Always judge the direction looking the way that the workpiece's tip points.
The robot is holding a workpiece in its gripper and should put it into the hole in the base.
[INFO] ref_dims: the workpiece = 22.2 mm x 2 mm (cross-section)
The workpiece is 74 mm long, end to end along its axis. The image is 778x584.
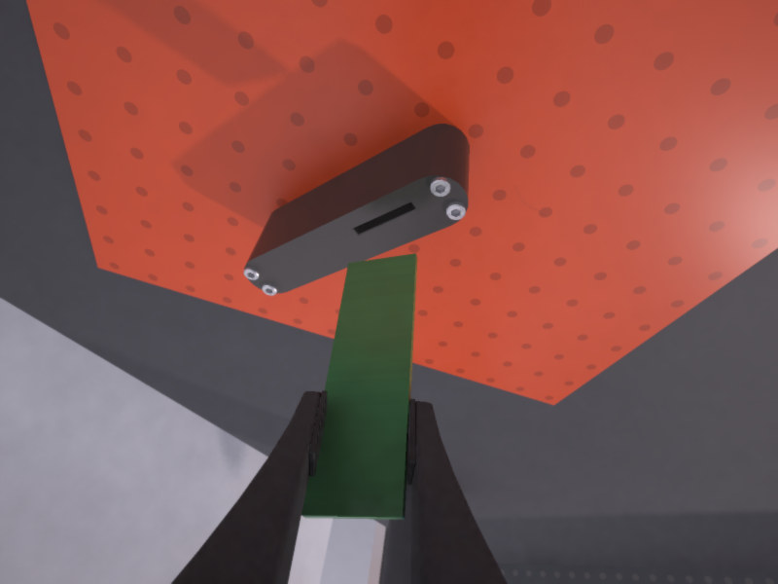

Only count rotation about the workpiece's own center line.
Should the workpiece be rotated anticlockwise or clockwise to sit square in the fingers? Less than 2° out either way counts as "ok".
clockwise
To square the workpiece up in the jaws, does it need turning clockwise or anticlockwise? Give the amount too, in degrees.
clockwise, 20°
